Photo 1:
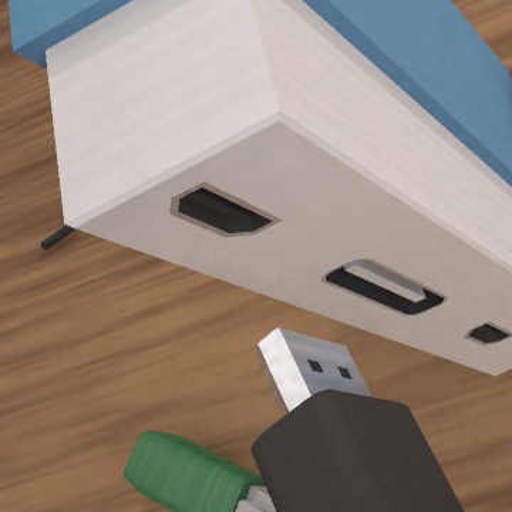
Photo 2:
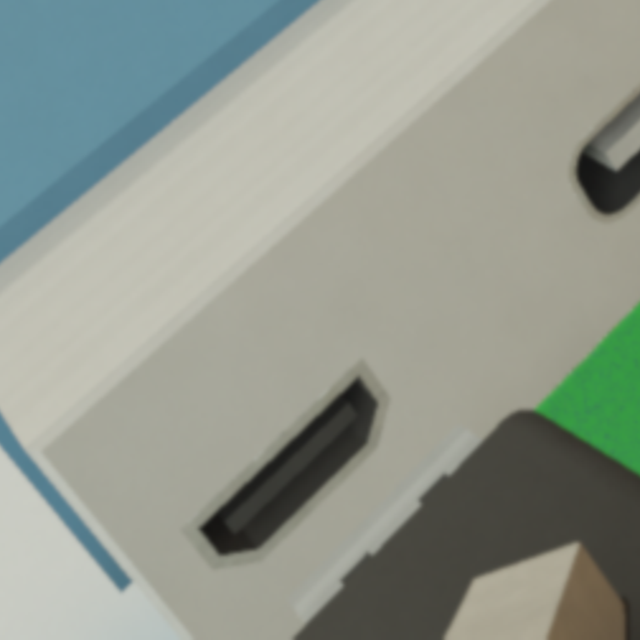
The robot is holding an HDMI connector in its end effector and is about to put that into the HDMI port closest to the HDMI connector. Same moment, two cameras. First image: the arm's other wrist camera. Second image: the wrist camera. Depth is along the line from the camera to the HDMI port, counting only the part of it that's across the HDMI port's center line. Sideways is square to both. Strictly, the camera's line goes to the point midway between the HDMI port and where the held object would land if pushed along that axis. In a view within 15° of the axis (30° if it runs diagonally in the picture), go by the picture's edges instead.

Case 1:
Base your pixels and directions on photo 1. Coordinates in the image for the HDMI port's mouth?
(222, 213)

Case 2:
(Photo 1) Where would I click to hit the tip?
(297, 348)

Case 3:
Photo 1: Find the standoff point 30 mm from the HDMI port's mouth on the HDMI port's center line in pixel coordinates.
(276, 477)

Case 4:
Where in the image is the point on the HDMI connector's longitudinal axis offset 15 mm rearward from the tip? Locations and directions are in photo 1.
(359, 476)

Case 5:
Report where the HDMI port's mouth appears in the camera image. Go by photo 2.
(297, 472)

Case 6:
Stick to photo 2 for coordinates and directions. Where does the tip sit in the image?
(394, 534)

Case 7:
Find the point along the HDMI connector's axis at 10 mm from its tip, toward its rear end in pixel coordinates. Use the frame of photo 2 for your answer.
(452, 588)

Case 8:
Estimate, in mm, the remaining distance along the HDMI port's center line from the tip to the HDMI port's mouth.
18 mm

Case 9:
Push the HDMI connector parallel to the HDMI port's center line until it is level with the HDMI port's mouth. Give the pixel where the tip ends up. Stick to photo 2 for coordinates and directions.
(279, 413)

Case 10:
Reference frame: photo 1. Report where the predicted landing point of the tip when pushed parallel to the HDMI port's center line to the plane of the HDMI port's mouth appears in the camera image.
(262, 200)

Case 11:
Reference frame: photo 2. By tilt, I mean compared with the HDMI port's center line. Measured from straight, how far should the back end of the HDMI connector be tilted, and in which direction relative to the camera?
13°, away from the camera

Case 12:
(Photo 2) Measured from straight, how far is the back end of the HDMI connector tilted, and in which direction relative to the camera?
13°, toward the camera

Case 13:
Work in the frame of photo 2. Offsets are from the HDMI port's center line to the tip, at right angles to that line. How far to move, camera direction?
5 mm away from the camera.

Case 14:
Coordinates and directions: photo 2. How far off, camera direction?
5 mm too close to the camera.

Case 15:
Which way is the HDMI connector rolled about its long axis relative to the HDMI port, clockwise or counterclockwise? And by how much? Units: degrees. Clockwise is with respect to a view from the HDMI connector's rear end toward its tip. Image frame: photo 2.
counterclockwise, 1 deg

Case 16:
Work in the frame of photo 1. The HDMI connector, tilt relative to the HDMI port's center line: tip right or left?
left

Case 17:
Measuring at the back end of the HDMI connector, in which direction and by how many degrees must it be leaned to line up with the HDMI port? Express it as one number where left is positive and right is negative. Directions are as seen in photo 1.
+11°

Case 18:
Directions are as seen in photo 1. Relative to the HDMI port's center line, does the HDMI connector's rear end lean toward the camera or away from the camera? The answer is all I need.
toward
